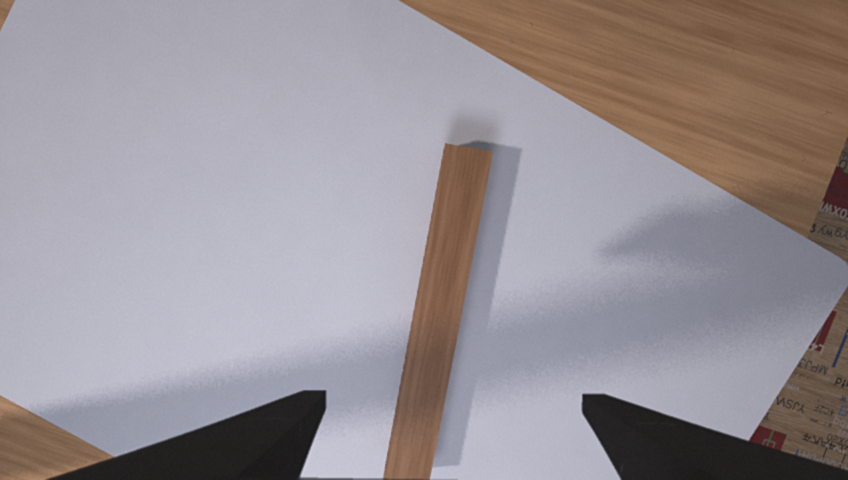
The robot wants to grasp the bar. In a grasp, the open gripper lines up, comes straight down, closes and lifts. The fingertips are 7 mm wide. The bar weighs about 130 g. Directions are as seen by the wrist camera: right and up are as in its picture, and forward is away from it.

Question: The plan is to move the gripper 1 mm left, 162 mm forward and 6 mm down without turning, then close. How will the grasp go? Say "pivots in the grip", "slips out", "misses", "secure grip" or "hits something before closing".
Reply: secure grip
